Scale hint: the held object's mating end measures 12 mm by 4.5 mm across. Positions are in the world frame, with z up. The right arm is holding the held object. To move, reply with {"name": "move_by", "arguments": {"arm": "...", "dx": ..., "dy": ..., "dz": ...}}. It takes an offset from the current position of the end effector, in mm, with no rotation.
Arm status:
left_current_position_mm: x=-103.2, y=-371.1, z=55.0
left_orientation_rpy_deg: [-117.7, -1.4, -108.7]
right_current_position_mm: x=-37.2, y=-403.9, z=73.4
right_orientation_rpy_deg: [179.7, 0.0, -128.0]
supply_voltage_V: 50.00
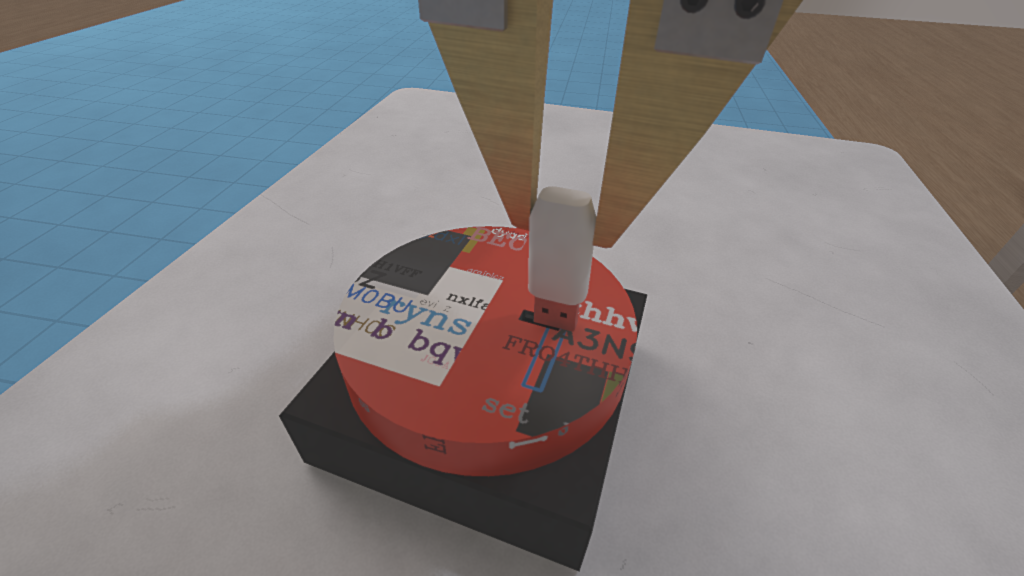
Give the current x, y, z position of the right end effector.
x=-37.2, y=-403.9, z=73.4
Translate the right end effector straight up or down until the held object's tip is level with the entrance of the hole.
{"name": "move_by", "arguments": {"arm": "right", "dx": 0.0, "dy": 0.0, "dz": -0.5}}
